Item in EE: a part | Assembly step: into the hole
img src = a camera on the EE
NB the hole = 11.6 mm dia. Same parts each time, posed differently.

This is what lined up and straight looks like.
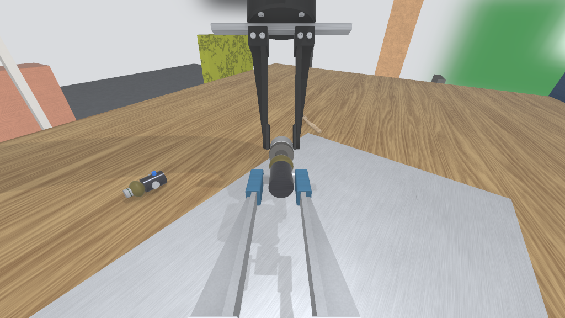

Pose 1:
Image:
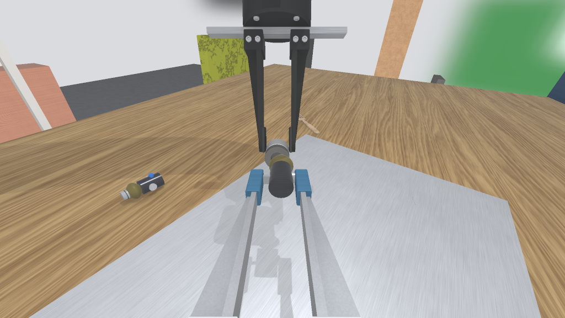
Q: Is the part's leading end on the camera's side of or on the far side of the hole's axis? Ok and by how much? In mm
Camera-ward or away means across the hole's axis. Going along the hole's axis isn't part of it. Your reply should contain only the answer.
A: 2.9 mm to the camera's side
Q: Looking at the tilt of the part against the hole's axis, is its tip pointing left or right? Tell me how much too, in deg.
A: 0°
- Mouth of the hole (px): (277, 158)

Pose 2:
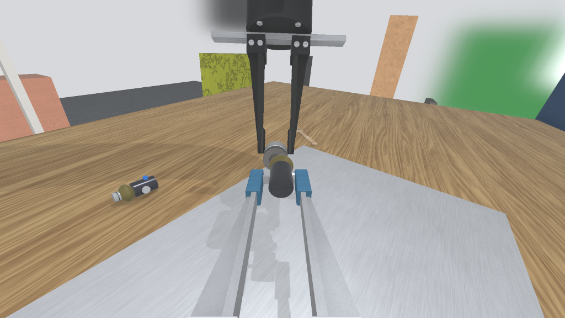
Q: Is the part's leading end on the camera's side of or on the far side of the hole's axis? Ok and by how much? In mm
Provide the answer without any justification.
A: 2.8 mm to the camera's side
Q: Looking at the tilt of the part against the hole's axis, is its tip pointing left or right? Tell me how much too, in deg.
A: 0°
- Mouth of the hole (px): (275, 160)

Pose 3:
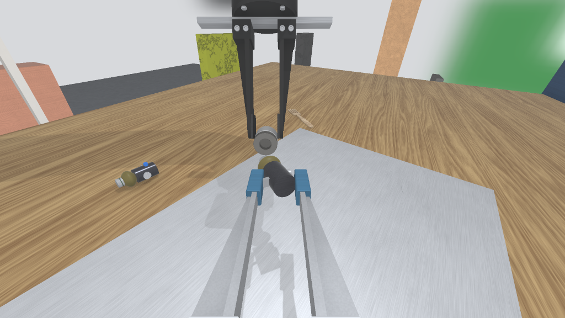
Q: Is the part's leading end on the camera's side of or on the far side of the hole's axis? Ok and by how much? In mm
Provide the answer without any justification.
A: 6.5 mm to the far side
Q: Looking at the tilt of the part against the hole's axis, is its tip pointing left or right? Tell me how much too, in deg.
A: 23° left
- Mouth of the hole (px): (265, 144)

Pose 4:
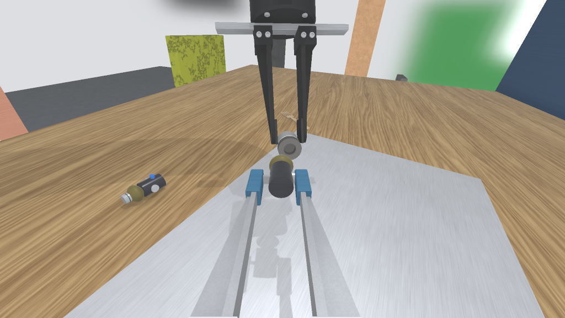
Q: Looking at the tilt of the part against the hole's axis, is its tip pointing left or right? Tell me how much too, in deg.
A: 7° right
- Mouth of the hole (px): (290, 149)

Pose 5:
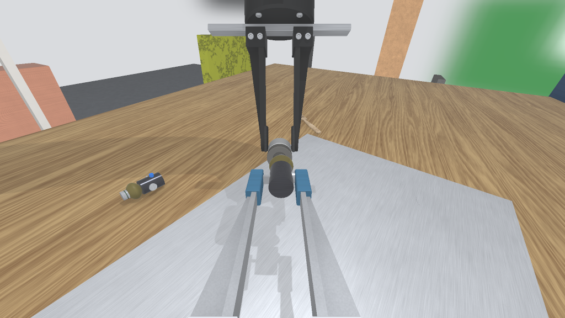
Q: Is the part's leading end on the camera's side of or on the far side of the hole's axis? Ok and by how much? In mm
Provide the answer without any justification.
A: 0.8 mm to the camera's side
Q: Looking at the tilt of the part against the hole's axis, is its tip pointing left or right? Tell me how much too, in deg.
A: 0°
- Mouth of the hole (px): (279, 158)

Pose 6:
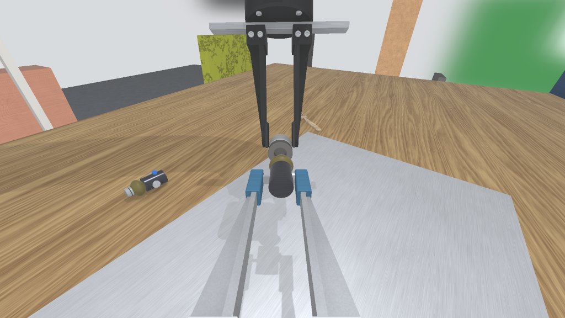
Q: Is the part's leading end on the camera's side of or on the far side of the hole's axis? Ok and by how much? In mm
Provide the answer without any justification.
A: 1.2 mm to the far side
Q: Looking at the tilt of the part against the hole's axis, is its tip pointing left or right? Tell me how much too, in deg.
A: 0°
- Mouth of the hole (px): (280, 153)

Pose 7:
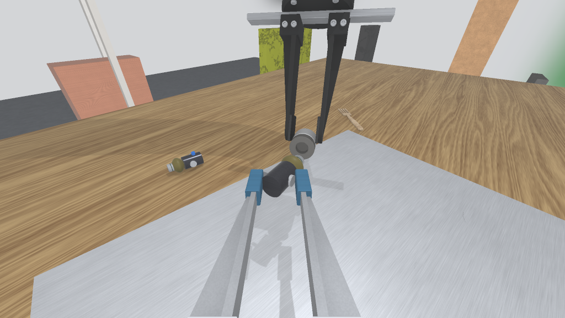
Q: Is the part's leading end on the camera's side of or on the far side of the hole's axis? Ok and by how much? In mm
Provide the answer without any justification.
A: 6.0 mm to the far side
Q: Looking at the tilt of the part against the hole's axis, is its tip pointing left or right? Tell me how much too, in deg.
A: 15° right
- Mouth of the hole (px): (301, 148)
